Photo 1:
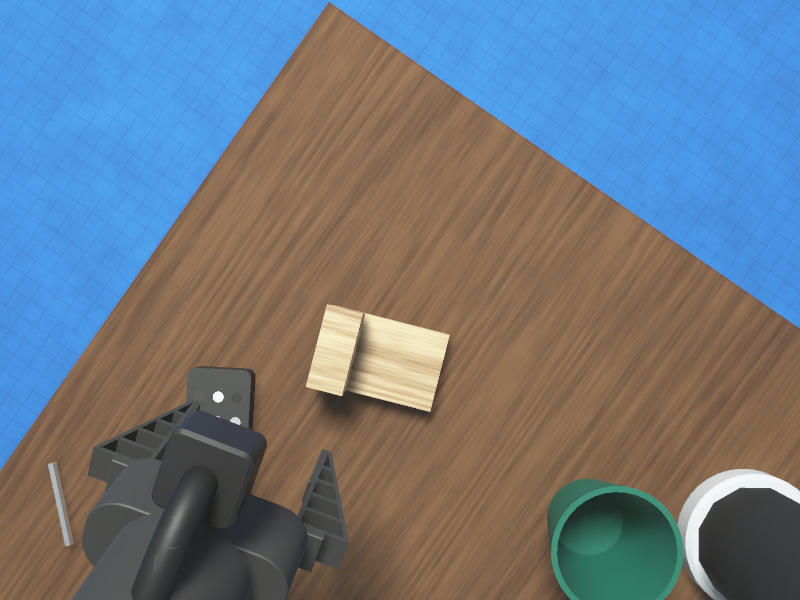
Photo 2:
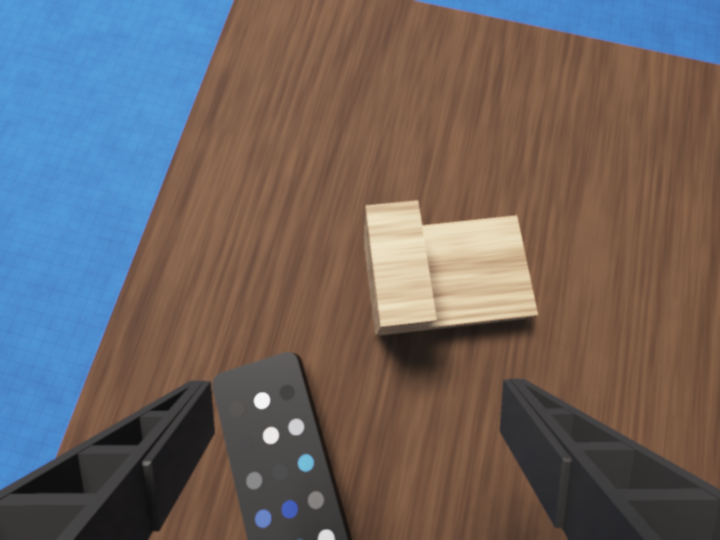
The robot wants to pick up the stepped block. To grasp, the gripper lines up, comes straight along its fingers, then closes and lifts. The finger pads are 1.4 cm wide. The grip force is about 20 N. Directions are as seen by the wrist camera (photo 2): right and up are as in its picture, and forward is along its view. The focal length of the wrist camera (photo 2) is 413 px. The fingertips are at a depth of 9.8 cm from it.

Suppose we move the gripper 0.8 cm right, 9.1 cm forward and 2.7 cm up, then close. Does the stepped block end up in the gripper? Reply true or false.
true

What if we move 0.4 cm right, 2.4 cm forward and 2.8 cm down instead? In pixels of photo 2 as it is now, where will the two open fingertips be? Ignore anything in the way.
(257, 474) and (488, 472)

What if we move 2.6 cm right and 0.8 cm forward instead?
(327, 397) and (593, 395)

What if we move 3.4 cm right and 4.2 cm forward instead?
(357, 365) and (557, 364)

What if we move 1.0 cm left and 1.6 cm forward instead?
(196, 388) and (443, 386)
